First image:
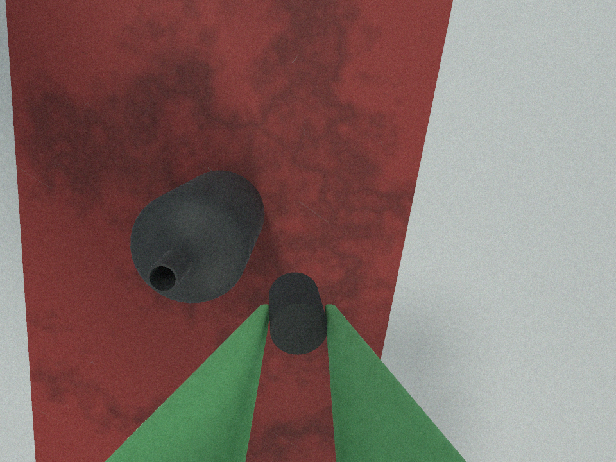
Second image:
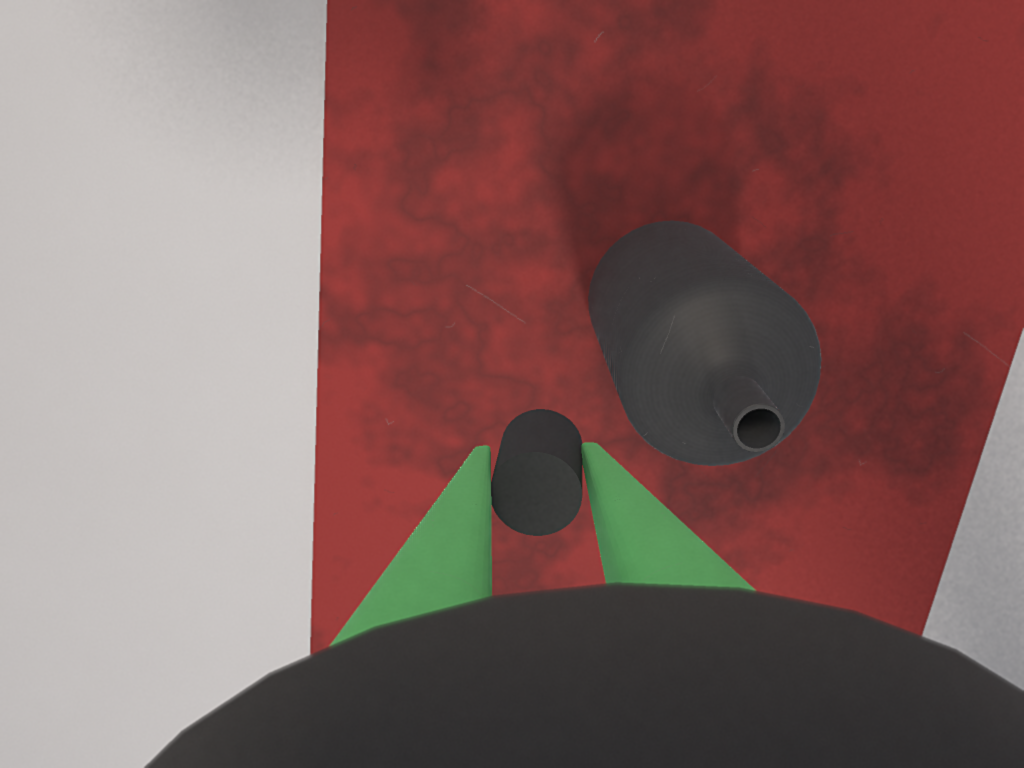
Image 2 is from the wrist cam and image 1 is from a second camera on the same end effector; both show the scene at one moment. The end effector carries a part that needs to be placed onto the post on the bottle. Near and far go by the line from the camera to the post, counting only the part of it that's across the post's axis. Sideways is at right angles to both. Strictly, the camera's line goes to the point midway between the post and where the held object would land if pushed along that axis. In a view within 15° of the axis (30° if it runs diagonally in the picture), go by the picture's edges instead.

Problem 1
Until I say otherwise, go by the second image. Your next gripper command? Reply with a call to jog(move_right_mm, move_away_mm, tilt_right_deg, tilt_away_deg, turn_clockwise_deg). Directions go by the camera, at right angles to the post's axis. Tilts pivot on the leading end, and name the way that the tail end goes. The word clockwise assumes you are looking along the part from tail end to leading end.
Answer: jog(40.1, 18.6, 5, 4, 0)
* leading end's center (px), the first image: (293, 294)
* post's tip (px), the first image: (162, 278)
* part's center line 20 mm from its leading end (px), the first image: (299, 328)
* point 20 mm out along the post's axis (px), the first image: (138, 305)
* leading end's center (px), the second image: (541, 446)
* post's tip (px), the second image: (758, 428)
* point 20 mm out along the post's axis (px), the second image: (791, 473)
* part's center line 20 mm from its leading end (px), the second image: (535, 493)
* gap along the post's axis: 9.0 mm
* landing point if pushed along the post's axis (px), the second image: (539, 427)
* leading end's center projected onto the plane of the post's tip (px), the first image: (294, 283)
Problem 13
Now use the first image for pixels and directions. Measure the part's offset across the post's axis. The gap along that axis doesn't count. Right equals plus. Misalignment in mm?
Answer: 40.2 mm
